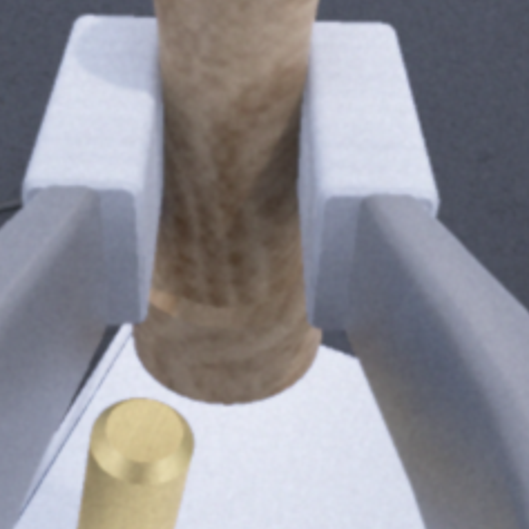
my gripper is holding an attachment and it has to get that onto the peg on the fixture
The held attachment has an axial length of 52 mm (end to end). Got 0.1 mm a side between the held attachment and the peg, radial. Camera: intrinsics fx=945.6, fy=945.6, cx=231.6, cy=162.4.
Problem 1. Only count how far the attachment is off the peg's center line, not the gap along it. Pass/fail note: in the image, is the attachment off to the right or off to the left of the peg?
Off to the right

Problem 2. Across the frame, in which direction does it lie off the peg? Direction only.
right

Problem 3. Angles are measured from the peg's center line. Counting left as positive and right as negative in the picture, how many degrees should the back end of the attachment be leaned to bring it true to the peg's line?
-9°

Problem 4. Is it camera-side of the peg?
Yes.

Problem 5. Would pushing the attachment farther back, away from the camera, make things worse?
No

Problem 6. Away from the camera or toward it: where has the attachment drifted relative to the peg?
Toward it
